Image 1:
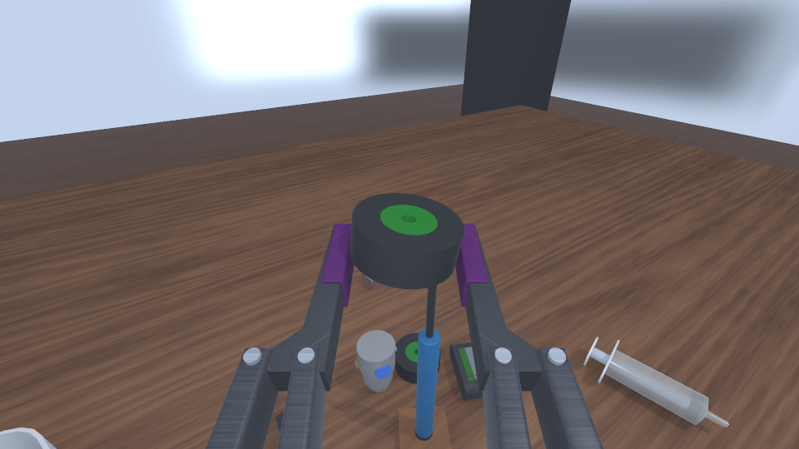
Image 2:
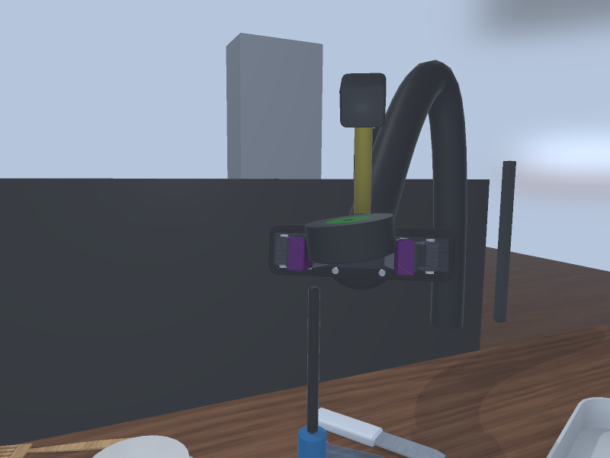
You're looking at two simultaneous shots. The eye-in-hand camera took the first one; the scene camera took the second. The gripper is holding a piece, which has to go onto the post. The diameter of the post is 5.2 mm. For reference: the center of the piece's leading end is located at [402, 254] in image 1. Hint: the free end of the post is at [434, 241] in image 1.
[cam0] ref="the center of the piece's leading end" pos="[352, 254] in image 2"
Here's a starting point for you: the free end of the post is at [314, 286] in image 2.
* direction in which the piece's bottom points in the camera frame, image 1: [-0.14, 0.84, 0.52]
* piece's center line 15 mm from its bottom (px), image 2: [348, 223]
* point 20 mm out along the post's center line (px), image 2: [314, 241]
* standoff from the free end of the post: 10.4 mm
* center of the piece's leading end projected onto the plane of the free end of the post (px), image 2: [352, 275]
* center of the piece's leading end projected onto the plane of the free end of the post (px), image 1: [403, 274]
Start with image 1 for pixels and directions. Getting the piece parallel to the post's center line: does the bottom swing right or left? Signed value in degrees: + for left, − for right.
-8
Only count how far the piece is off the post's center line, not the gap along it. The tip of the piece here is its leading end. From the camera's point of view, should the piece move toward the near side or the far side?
Toward the far side.
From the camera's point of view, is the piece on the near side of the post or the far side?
The near side.
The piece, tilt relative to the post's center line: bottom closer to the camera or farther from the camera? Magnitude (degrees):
closer, 1°
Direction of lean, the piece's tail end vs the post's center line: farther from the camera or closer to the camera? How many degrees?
farther, 1°
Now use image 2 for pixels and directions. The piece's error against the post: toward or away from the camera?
Away
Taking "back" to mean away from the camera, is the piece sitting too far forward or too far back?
too far back
